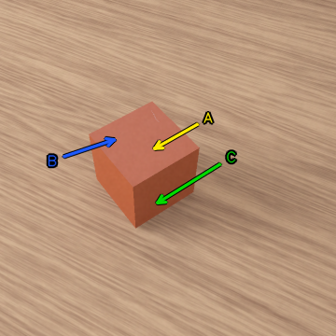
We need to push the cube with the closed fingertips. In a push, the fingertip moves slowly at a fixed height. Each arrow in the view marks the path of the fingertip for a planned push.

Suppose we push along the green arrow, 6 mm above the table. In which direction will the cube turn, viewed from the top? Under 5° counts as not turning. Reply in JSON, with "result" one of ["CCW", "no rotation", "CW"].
{"result": "CW"}
